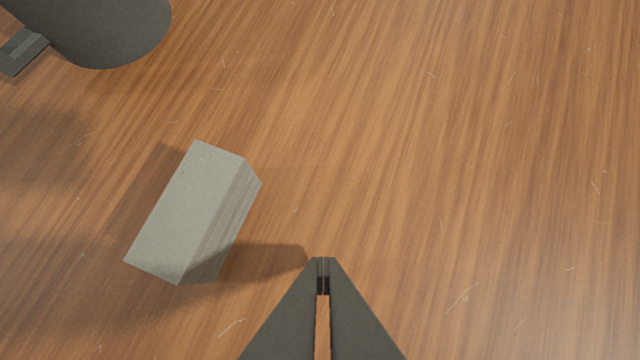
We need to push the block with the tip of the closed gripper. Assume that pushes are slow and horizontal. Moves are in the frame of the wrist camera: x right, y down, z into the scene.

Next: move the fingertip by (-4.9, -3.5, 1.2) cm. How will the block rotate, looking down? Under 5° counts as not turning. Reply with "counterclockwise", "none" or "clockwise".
counterclockwise
